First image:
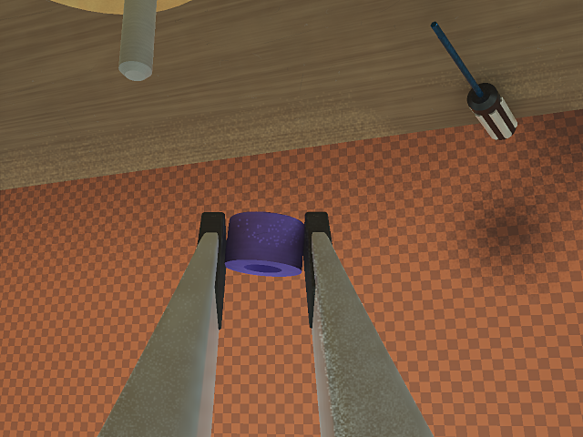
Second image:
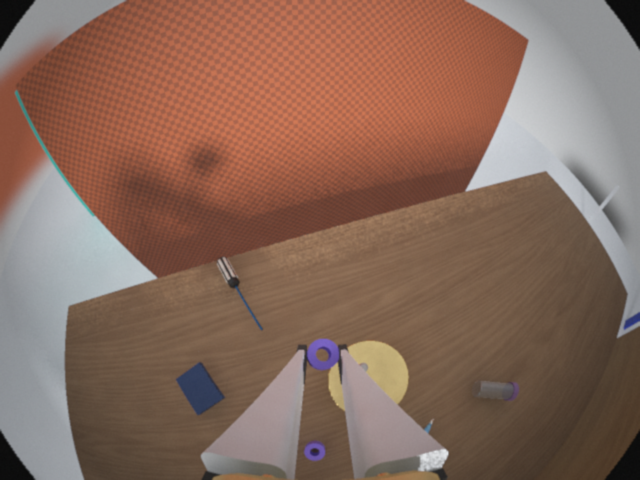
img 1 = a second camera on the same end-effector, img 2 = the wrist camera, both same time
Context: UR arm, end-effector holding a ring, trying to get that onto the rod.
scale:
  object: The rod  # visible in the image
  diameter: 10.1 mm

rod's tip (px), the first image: [135, 75]
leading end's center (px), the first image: [267, 223]
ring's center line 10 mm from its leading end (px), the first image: [264, 254]
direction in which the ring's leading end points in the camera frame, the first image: [0.08, -0.95, 0.29]
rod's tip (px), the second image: [363, 367]
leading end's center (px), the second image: [321, 356]
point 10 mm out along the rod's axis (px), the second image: [365, 366]
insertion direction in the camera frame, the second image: [0.00, 0.57, 0.82]
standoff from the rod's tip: 46 mm
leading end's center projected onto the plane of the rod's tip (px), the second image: [321, 360]
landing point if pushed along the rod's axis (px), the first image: [266, 90]
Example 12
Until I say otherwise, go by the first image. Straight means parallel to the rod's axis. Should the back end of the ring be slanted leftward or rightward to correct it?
It should be slanted rightward.
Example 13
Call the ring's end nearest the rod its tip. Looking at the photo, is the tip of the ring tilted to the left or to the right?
To the right.
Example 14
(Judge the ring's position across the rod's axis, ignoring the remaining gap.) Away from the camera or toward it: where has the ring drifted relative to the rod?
Away from it
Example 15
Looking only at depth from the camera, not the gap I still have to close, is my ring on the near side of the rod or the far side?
It's on the far side.
